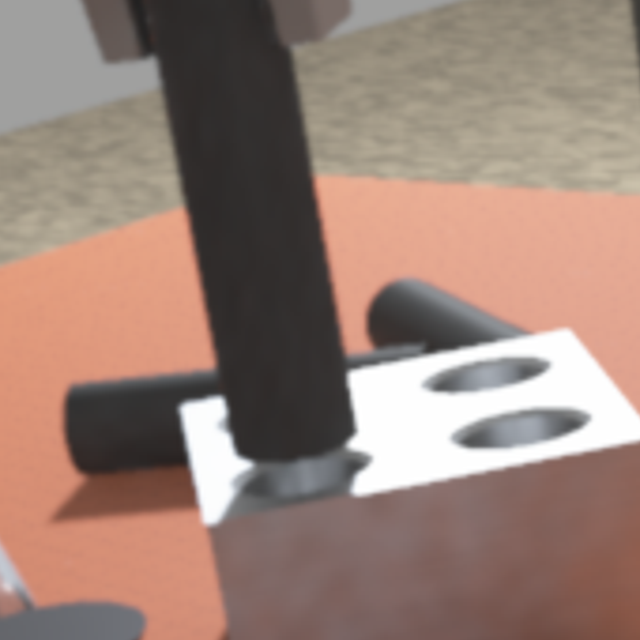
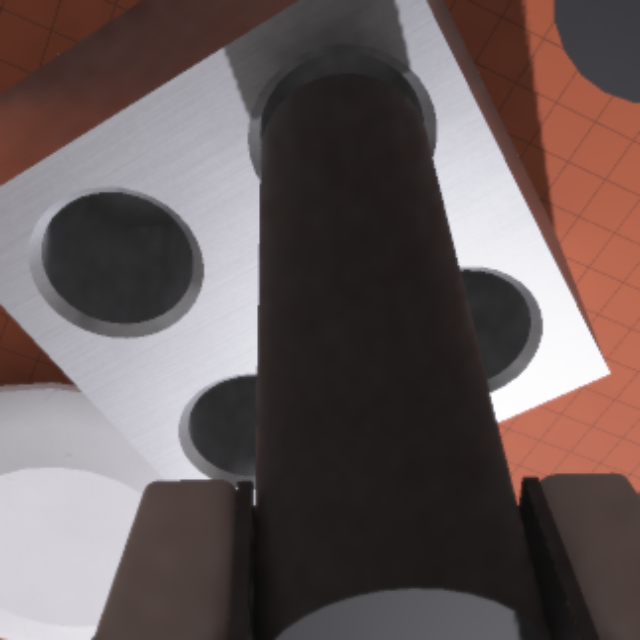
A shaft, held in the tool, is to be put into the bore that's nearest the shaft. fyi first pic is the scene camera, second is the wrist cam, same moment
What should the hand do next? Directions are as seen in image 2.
It's lined up and straight, so push it straight in.
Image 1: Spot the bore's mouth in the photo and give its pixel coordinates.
(301,470)
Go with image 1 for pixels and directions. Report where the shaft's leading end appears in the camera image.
(296,442)
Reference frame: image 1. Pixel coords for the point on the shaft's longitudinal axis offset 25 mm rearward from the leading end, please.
(275,328)
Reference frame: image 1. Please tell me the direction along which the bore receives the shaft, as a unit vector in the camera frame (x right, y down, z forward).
[0.16, 0.93, 0.32]
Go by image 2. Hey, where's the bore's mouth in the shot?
(342,139)
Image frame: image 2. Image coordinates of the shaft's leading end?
(344,156)
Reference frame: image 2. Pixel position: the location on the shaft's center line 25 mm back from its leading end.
(353,234)
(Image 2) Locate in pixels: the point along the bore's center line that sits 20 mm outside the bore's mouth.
(348,197)
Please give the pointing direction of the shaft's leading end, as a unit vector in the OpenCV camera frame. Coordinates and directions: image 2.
[-0.02, -0.68, 0.74]
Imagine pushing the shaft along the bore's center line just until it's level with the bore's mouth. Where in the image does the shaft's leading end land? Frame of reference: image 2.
(342,139)
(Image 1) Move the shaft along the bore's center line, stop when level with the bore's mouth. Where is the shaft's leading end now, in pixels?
(301,471)
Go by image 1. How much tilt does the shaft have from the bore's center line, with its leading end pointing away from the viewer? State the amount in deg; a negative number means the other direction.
0
